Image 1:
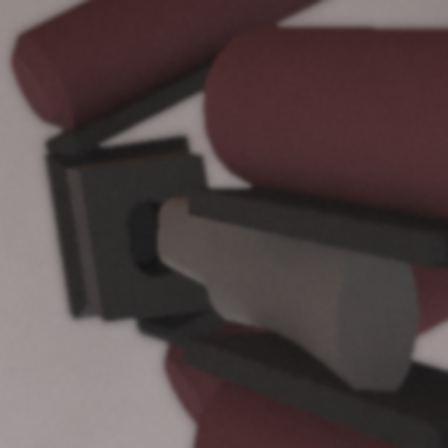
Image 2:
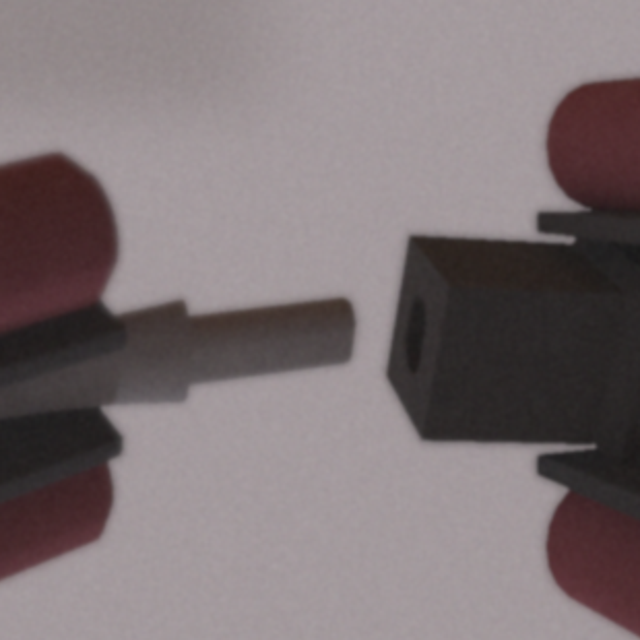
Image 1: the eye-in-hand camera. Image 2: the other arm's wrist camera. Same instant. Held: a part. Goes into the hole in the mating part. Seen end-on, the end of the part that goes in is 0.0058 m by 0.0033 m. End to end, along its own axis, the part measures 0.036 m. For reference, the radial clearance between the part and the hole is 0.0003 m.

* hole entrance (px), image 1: (153, 238)
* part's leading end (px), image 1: (177, 232)
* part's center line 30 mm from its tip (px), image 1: (335, 301)
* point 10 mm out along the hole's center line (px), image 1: (171, 246)
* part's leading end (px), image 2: (347, 330)
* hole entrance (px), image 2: (414, 334)
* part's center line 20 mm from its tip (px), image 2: (93, 363)
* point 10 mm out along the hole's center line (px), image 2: (292, 329)
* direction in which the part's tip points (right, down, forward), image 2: [0.96, -0.08, 0.27]
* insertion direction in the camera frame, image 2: [0.99, 0.06, 0.16]
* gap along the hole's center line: 6 mm
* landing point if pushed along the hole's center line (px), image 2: (420, 333)
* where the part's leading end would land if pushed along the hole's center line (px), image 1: (166, 227)

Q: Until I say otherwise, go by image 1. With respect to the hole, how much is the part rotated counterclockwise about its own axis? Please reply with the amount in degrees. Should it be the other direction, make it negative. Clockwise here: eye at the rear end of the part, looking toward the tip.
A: -10.1

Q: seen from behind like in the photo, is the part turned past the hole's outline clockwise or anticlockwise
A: clockwise

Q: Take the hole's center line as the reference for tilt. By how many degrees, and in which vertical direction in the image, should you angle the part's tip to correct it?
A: 4.5° down

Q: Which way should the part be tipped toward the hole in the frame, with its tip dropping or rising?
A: dropping

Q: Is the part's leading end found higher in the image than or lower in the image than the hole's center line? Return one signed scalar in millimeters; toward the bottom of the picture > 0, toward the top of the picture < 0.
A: -1
